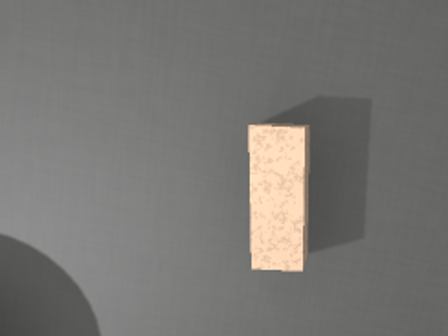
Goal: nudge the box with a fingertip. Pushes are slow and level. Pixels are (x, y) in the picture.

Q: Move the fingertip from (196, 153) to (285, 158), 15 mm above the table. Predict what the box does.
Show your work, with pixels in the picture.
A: In the picture, it goes mostly right.
The center of mass is at (281, 195).
The push's line passes above the center of mass.
Pushing right, above the center of mass, turns it clockwise.
Answer: It slides, and turns clockwise by about 35° (seen from above).
